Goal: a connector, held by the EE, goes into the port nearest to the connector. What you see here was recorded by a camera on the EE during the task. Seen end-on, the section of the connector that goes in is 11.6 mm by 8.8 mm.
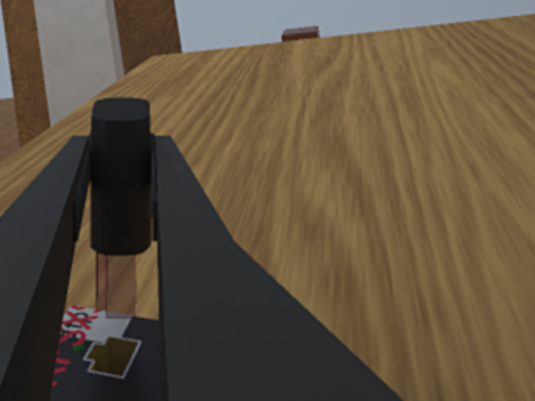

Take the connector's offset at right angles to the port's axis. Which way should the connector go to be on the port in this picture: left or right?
left
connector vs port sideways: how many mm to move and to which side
1.2 mm, left
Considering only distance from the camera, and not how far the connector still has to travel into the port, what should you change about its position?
Move it closer to the camera
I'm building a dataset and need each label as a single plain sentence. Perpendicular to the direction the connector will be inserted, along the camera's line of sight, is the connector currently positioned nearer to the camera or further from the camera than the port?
It is positioned further from the camera.
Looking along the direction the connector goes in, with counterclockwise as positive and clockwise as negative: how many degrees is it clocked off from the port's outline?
16°
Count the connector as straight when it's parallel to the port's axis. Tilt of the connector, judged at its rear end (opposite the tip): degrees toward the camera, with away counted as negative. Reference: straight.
2°
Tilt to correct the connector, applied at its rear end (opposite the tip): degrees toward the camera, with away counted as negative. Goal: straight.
-2°
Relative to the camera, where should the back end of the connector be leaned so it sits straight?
Away from the camera
